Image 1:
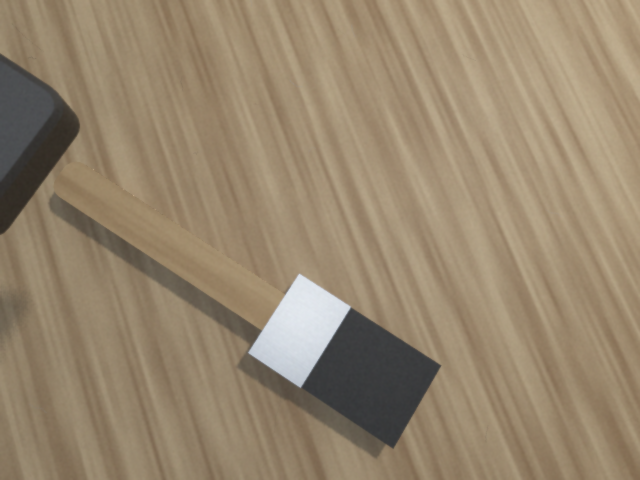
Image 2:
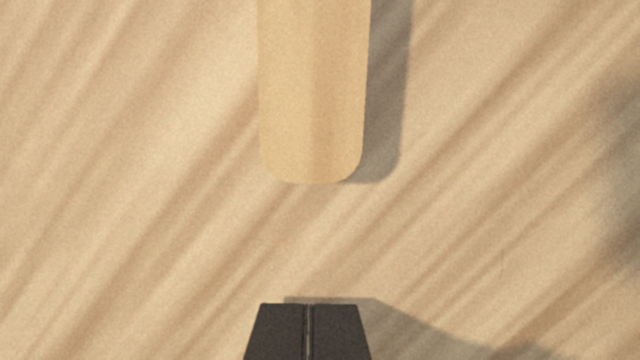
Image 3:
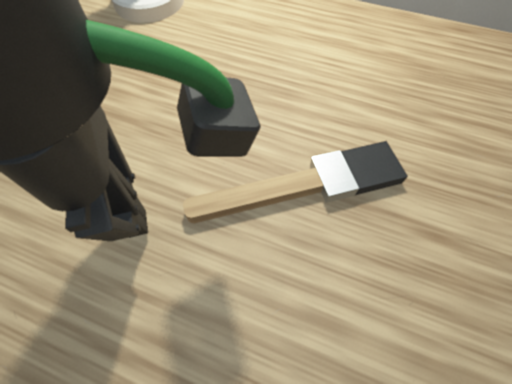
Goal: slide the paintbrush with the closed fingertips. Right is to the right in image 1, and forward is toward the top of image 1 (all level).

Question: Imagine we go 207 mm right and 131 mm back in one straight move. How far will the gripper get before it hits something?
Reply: About 31 mm
